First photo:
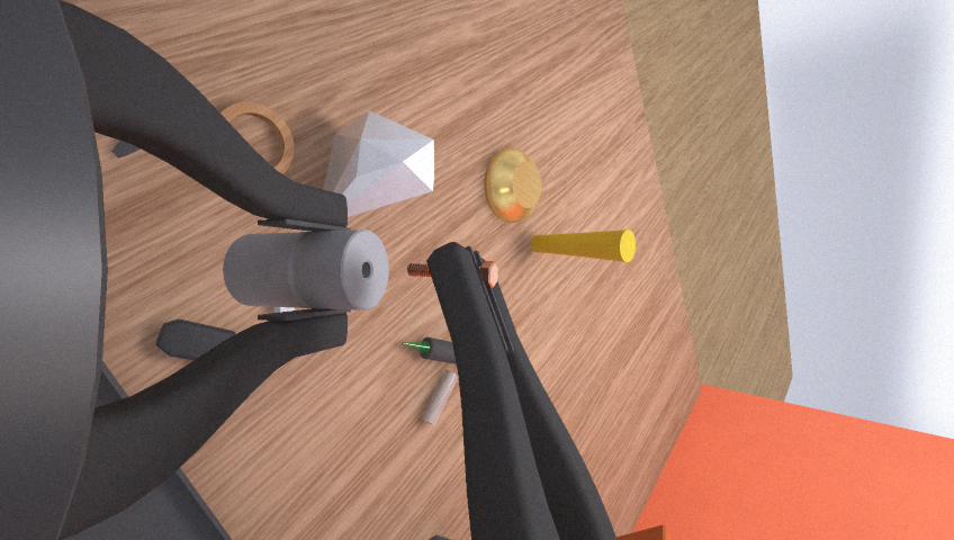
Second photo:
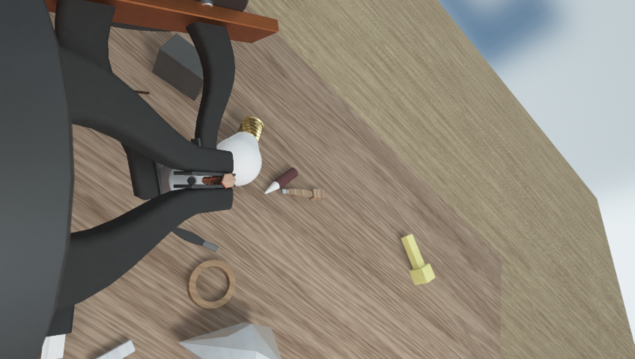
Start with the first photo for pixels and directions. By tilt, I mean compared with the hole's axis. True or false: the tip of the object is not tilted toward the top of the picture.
False
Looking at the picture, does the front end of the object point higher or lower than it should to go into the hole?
higher
